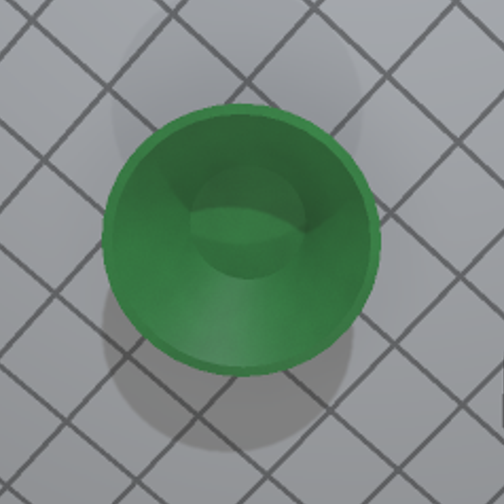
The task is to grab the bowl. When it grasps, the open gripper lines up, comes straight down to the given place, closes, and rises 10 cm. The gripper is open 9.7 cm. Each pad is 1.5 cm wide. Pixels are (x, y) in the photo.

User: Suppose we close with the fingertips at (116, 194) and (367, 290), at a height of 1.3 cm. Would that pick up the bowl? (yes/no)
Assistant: yes
